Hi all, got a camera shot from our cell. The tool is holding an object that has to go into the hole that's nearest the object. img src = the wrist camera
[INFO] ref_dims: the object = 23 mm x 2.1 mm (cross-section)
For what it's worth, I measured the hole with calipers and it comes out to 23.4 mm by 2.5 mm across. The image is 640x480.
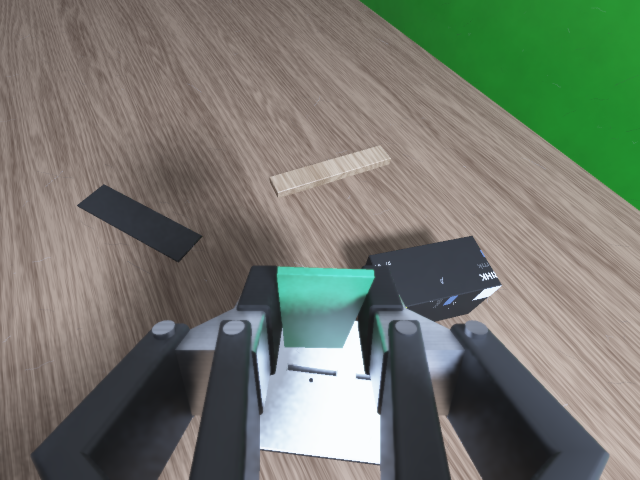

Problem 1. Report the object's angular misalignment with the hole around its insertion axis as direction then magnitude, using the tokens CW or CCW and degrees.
CCW 6
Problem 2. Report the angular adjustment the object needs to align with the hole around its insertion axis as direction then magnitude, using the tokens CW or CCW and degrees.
CW 6
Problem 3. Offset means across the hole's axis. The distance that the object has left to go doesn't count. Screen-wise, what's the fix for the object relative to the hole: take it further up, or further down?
Take it further down on the screen.
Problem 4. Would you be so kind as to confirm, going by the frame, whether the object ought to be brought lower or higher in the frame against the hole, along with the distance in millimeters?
Lower, 2.3 mm
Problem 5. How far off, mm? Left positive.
0.9 mm
